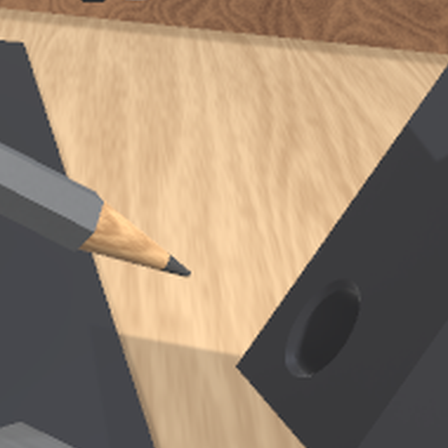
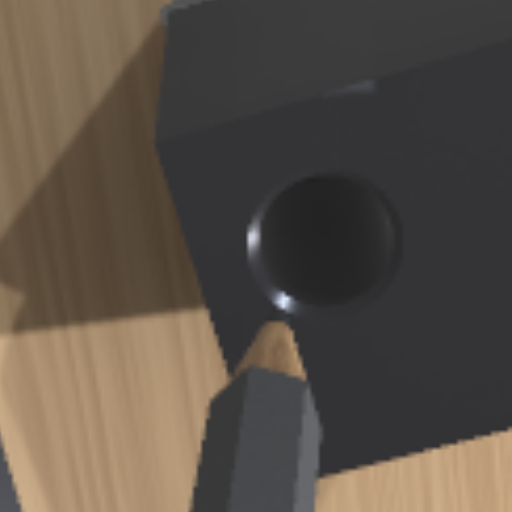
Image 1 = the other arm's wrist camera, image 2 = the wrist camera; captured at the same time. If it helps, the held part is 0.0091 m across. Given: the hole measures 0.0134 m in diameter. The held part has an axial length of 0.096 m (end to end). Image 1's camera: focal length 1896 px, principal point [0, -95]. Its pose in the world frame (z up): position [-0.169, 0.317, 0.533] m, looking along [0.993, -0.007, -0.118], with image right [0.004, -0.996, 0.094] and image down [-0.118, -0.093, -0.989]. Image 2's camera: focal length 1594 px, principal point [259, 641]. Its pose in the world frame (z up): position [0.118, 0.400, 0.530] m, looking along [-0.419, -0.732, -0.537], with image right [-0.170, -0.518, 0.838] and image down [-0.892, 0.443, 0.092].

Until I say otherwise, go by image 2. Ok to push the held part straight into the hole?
Not yet. Swing the held part's back end 5 degrees to the right and 3 degrees toward the viewer, pivoting on its leading end. Move the held part 5 mm to the right and 2 mm away from the viewer. Then slide it straight in.
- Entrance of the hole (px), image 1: [322, 327]
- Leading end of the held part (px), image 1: [189, 274]
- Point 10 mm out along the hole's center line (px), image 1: [267, 290]
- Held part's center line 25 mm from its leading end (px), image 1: [37, 197]
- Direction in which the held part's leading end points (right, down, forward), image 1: [0.84, 0.47, 0.27]
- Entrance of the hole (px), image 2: [325, 246]
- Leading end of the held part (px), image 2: [279, 311]
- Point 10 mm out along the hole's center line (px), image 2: [331, 286]
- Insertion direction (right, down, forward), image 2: [-0.02, -0.58, 0.82]
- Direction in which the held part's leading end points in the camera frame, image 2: [0.07, -0.62, 0.78]
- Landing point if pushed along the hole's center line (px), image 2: [273, 229]
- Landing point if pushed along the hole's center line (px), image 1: [295, 345]
